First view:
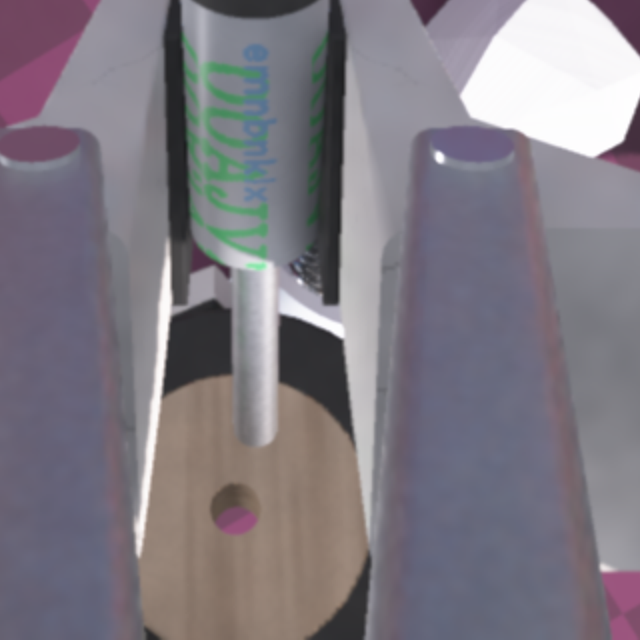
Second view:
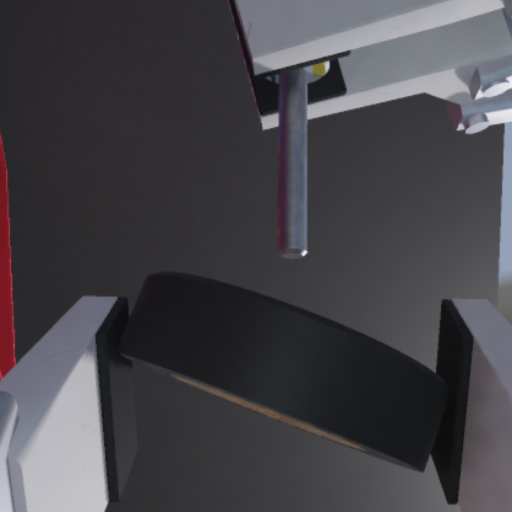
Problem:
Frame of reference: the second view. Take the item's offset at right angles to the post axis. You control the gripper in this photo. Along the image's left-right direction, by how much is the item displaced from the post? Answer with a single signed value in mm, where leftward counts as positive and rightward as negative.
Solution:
-0.9 mm

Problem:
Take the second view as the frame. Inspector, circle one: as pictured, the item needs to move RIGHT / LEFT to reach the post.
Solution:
Left

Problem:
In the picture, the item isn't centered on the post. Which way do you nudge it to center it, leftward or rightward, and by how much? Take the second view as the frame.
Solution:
Leftward, 0.9 mm

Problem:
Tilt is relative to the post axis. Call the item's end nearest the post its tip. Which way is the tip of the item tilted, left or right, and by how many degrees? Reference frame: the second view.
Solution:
Right, 21 degrees

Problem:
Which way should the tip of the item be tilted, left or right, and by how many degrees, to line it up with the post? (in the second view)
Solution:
Left, 21 degrees

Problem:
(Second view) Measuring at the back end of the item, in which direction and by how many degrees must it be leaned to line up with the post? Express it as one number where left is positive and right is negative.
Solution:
-21°

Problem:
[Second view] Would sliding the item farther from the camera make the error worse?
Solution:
No

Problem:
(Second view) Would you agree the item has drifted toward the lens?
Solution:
Yes
